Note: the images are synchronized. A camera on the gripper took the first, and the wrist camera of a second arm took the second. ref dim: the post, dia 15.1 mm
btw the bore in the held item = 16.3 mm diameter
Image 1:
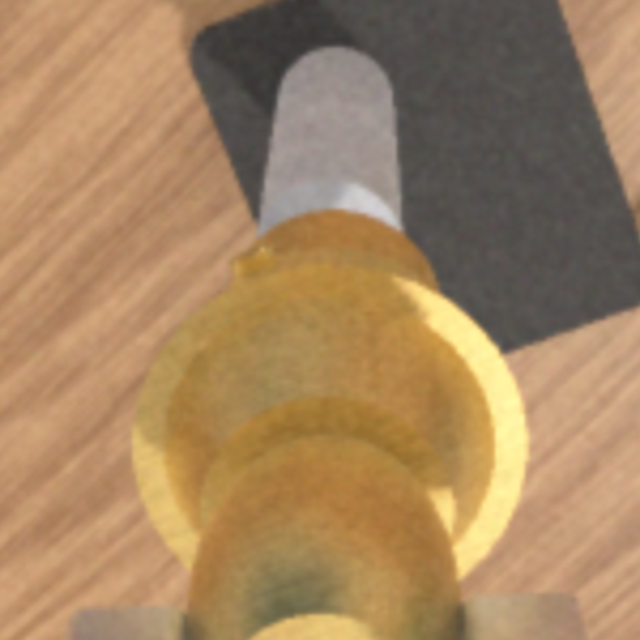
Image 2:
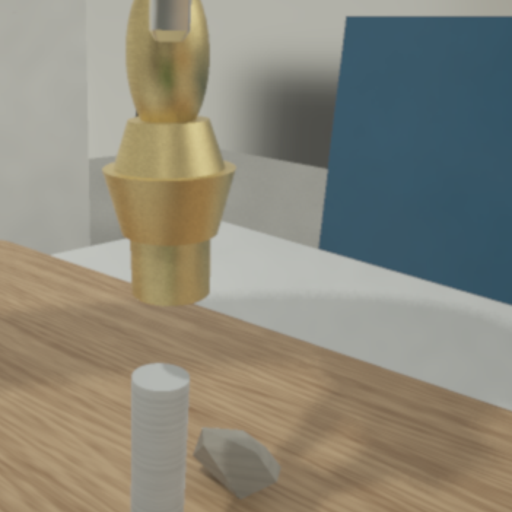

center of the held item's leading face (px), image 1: [333, 309]
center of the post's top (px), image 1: [329, 252]
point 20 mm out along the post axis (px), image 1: [326, 315]
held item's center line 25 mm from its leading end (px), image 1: [330, 422]
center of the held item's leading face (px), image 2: [170, 291]
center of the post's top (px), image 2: [160, 376]
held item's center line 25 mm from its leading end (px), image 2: [169, 190]
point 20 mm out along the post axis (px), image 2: [162, 305]
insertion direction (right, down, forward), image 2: [-0.03, 0.92, 0.38]
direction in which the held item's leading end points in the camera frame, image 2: [0.01, 0.92, 0.38]
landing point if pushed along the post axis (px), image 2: [168, 377]
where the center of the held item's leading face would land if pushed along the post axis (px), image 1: [336, 234]
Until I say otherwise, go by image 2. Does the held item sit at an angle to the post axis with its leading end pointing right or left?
right
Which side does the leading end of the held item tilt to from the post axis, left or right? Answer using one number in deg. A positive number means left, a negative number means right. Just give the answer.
-2
